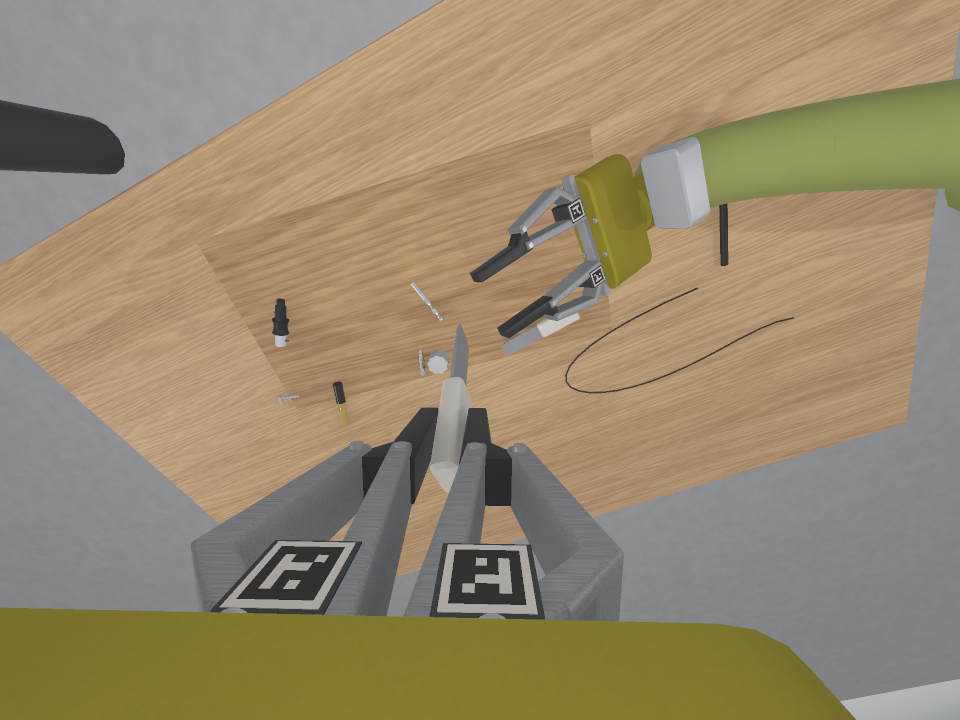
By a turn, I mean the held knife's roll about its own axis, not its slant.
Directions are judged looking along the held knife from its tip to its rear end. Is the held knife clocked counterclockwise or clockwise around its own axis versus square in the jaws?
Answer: clockwise
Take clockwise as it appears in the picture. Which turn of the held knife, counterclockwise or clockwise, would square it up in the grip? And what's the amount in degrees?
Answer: clockwise, 16°
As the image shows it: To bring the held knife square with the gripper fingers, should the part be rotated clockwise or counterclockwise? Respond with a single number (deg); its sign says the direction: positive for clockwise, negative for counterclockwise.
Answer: 16
